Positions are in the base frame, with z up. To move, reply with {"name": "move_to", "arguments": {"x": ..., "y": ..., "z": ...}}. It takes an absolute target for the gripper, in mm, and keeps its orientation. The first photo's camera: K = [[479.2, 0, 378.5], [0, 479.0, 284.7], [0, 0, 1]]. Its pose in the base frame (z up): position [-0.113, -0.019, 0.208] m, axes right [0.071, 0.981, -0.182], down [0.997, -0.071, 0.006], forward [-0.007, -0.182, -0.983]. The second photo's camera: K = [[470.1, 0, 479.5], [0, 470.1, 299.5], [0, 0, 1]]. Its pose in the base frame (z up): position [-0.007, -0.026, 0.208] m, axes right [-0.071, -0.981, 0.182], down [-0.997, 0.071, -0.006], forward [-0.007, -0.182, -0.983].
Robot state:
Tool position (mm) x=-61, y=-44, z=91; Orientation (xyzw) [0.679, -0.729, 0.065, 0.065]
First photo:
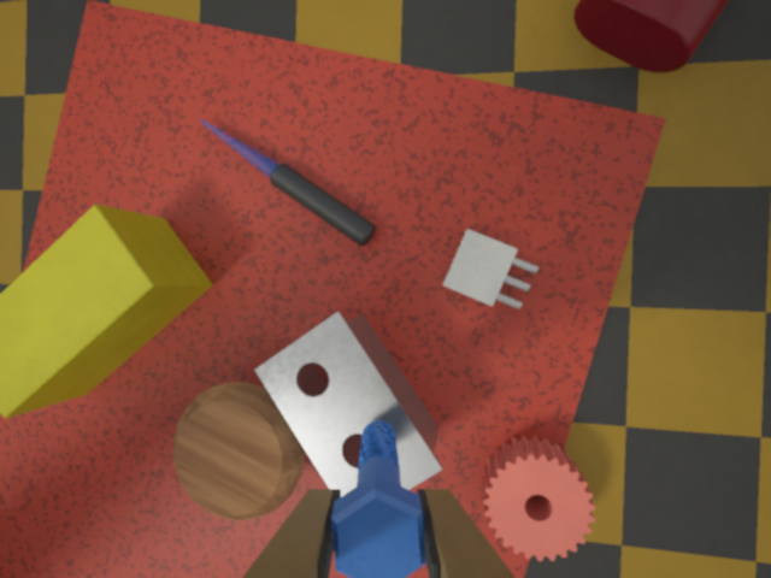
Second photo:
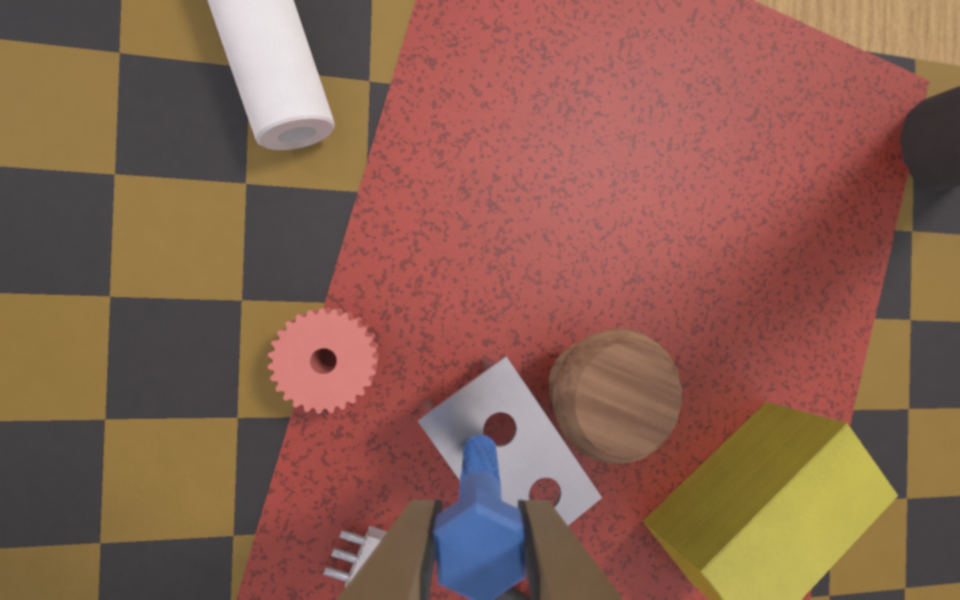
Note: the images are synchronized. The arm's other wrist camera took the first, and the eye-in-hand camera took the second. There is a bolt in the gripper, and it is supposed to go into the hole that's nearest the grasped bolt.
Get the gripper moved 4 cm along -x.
{"name": "move_to", "arguments": {"x": -101, "y": -44, "z": 91}}

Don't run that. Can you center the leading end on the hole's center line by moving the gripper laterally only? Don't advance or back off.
{"name": "move_to", "arguments": {"x": -55, "y": -52, "z": 91}}

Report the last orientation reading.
[0.679, -0.729, 0.065, 0.065]
